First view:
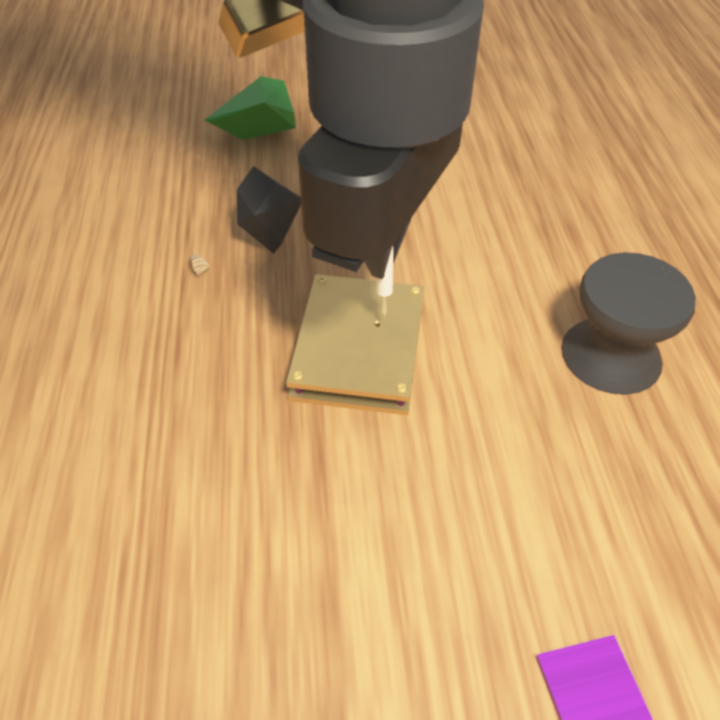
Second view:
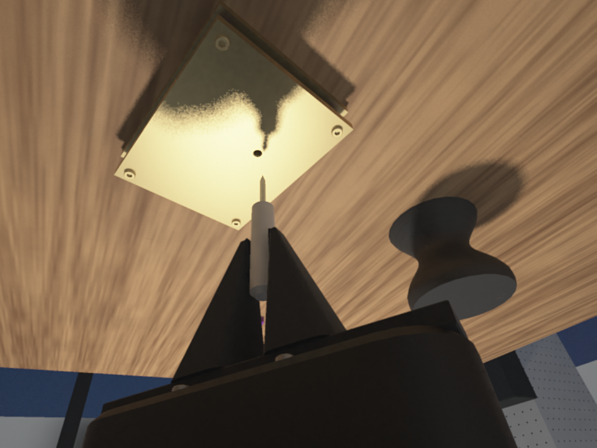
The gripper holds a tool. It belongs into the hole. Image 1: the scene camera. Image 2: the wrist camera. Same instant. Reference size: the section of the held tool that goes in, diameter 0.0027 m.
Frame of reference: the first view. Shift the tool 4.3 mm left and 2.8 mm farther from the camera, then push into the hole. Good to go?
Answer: Yes. It's already straight, so go ahead.
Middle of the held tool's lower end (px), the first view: [384, 316]
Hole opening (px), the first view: [377, 324]
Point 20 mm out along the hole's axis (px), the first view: [378, 302]
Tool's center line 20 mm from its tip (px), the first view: [384, 292]
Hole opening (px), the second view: [257, 153]
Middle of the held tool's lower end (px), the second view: [262, 175]
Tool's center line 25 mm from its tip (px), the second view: [262, 214]
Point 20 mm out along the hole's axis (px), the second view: [258, 182]
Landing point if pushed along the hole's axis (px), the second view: [262, 160]
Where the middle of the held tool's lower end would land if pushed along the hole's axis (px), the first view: [384, 327]
